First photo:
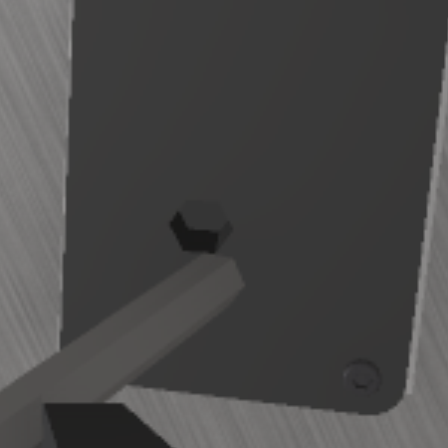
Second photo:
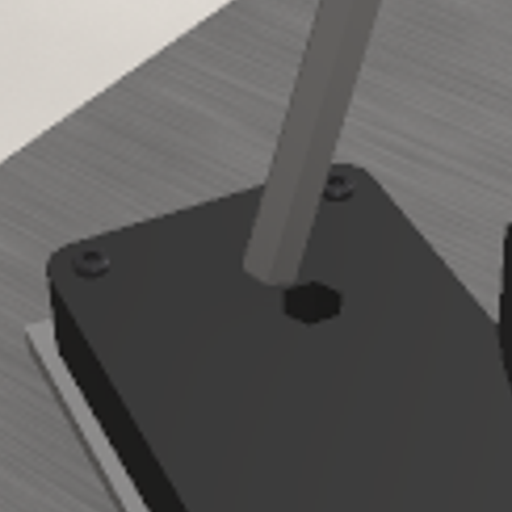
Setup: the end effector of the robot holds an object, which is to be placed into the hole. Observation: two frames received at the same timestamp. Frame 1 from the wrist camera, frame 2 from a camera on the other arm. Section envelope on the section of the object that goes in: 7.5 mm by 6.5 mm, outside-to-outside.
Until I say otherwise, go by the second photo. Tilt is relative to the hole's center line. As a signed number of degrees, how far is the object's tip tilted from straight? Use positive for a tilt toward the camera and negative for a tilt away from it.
+6°

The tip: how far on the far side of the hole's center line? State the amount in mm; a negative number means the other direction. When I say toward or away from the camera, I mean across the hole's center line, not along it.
4.9

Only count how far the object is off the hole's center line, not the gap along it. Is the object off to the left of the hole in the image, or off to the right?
It's off to the left.
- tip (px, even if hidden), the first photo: [218, 278]
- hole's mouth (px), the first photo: [200, 226]
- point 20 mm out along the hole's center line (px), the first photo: [188, 282]
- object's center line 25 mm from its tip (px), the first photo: [136, 337]
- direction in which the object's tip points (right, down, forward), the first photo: [0.57, -0.21, 0.79]
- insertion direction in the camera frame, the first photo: [0.28, -0.28, 0.92]
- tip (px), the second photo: [268, 271]
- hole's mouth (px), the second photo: [311, 302]
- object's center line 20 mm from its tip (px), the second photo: [309, 134]
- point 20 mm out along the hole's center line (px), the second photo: [302, 170]
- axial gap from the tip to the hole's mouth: 1.2 mm
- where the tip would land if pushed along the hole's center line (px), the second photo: [268, 278]
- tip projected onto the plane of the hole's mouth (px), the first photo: [218, 275]
